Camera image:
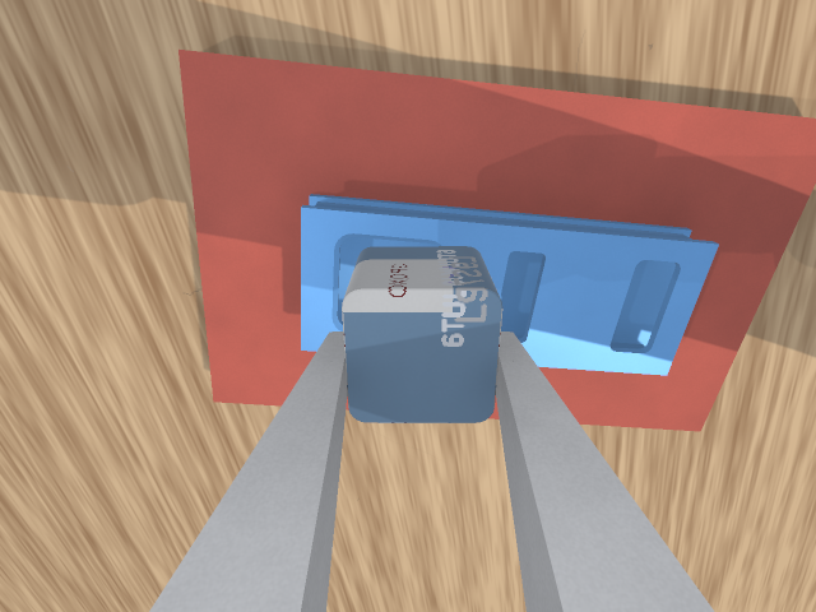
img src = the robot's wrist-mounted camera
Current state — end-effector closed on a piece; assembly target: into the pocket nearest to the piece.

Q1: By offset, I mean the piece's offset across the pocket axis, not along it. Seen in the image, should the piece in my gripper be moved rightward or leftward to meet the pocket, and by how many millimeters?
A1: Leftward, 11.6 mm
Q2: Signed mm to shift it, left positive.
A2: 11.6 mm
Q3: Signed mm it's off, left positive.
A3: -11.6 mm
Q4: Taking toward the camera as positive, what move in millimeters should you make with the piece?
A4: -10.2 mm
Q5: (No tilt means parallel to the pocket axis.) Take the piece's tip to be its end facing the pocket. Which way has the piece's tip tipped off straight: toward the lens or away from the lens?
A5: Away from the lens, by 2°.
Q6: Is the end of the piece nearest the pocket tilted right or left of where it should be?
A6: right
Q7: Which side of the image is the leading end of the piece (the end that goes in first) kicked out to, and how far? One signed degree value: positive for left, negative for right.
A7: -2°
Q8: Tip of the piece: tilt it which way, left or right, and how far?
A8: 2° to the left
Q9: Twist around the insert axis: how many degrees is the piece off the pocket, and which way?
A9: 6°, counterclockwise
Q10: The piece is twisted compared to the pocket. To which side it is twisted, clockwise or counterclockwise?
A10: Counterclockwise
